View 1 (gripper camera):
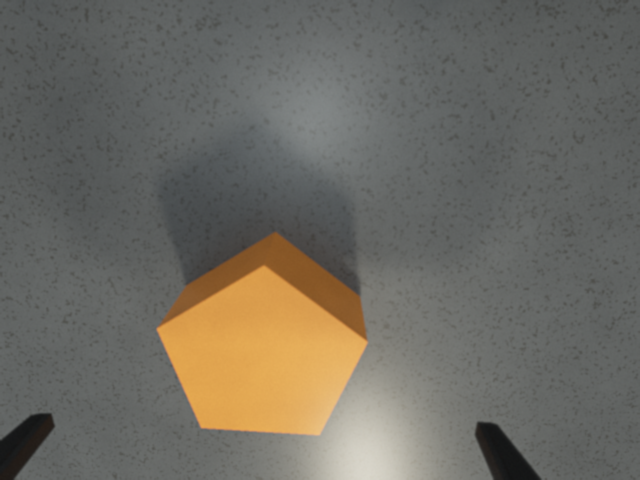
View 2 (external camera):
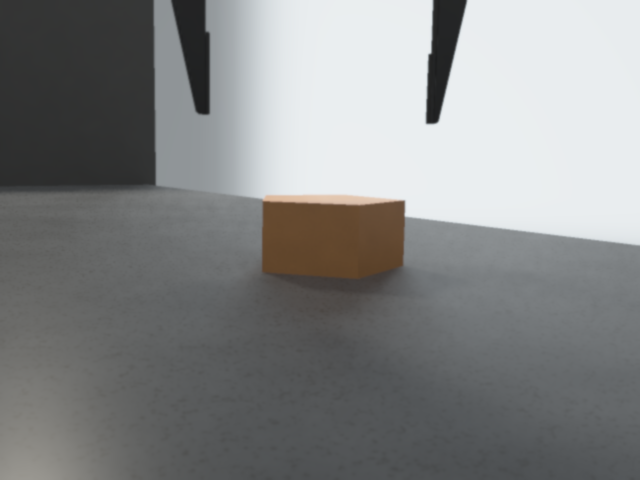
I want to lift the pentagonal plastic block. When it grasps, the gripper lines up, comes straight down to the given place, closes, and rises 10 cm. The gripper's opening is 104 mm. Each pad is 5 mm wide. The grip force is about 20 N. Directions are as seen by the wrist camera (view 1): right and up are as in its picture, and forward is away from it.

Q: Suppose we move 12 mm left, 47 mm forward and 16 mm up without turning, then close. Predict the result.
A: It's held firmly, and lifts cleanly.

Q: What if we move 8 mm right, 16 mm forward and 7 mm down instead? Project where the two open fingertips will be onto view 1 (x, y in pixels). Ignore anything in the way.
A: [117, 418] and [483, 426]

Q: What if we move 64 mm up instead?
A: [54, 158] and [475, 165]

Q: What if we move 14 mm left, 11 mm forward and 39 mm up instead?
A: [28, 259] and [409, 266]
